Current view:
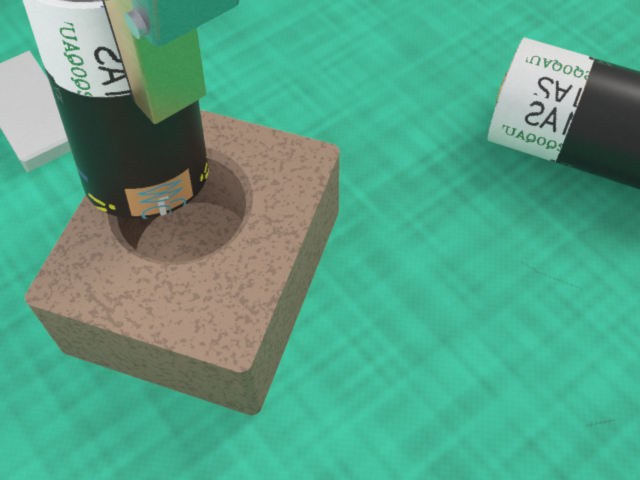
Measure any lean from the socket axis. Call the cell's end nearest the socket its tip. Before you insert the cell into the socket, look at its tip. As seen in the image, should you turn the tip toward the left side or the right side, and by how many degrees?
The right side, 4 degrees

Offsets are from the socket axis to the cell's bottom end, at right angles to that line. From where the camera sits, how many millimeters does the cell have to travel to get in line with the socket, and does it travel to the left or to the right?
6 mm, to the right

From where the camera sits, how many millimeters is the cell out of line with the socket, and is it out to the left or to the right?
6 mm, to the left

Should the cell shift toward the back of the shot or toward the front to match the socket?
Toward the front

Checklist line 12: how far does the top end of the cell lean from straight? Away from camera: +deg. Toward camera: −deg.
8°

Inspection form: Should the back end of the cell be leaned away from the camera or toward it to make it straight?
The back end should be leaned 8° toward the camera.

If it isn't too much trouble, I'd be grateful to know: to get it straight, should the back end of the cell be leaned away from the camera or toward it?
Toward
